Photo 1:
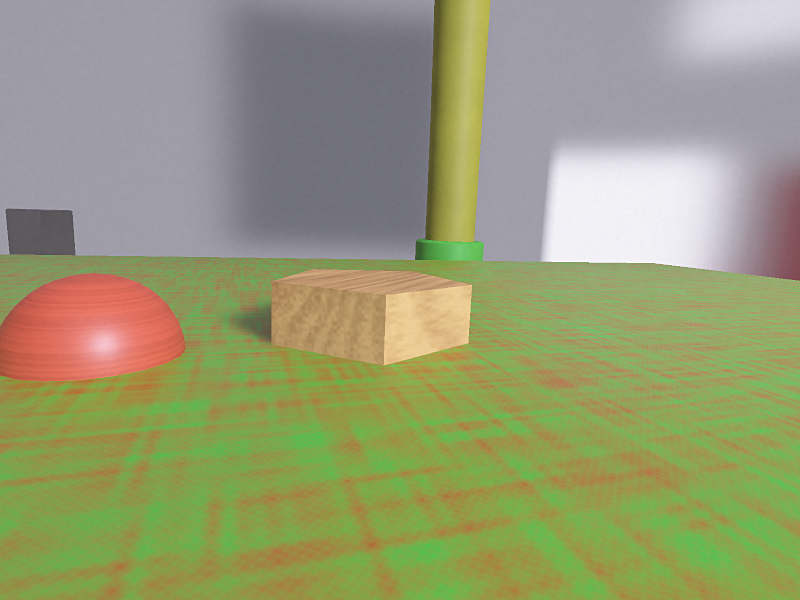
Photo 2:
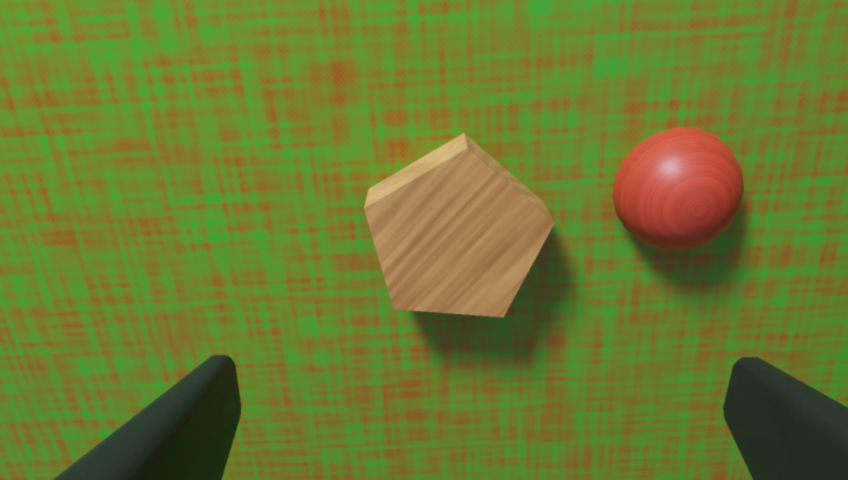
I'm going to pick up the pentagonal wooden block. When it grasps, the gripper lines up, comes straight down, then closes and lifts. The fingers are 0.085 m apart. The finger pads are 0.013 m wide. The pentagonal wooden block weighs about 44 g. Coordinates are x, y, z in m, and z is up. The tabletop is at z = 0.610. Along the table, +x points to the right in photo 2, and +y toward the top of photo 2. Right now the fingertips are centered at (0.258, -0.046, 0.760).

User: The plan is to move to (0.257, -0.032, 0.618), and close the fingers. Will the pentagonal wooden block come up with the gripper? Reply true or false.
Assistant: false

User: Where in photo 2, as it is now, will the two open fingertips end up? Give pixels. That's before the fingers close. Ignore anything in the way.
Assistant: (334, 118) and (564, 118)

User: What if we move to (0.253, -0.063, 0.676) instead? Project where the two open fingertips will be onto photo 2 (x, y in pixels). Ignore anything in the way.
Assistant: (303, 261) and (581, 262)

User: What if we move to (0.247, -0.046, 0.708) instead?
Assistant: (251, 256) and (591, 257)

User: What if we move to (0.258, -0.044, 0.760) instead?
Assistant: (234, 372) and (729, 374)

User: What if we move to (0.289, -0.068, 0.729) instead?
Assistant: (417, 380) and (783, 381)

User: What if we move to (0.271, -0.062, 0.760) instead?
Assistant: (317, 453) and (781, 455)

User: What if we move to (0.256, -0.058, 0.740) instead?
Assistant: (262, 368) and (665, 369)

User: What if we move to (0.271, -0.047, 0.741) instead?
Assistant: (329, 328) and (749, 329)
